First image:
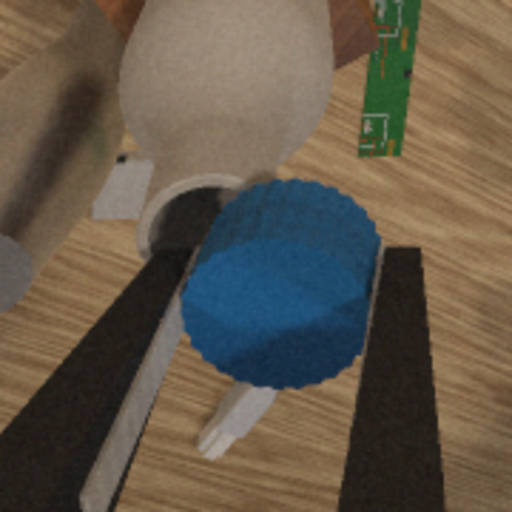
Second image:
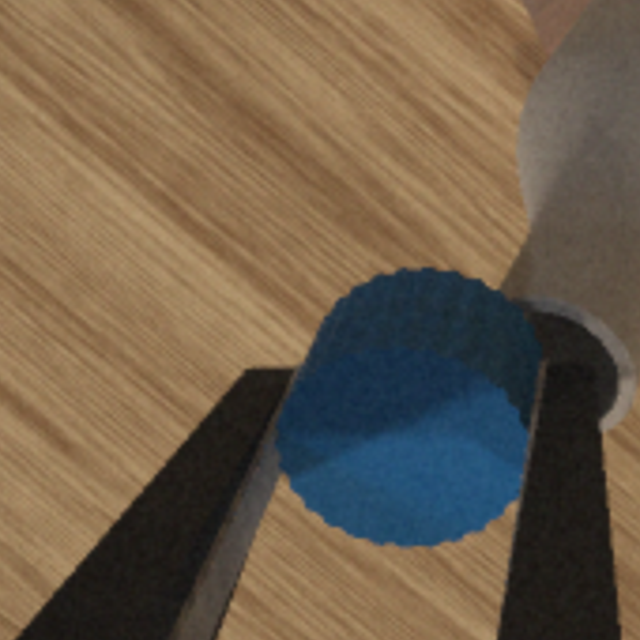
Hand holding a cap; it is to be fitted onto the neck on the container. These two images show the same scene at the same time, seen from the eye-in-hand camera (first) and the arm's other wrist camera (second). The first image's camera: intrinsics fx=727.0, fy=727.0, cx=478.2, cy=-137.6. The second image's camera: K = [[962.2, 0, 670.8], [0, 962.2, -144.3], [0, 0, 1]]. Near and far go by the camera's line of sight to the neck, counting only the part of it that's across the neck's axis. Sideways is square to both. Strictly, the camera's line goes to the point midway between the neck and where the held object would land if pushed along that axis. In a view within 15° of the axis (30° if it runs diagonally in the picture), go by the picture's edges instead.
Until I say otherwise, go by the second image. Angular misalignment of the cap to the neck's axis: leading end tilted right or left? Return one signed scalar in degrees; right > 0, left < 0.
-12
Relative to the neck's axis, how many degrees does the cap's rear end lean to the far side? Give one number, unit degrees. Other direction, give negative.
-7
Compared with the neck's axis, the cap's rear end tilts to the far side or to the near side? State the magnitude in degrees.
7 degrees to the near side
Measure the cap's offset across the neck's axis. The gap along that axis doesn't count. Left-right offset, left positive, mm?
12.4 mm
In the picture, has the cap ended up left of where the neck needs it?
Yes
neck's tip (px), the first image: [206, 233]
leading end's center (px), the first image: [296, 250]
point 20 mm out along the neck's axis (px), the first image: [188, 352]
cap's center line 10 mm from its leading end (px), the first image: [279, 309]
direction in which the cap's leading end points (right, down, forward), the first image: [-0.01, -0.27, 0.96]
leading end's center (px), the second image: [429, 363]
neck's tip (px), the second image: [551, 370]
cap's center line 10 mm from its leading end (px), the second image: [406, 441]
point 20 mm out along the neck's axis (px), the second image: [478, 538]
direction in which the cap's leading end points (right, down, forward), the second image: [-0.01, -0.27, 0.96]
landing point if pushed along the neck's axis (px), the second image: [446, 335]
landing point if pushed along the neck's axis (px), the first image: [296, 230]
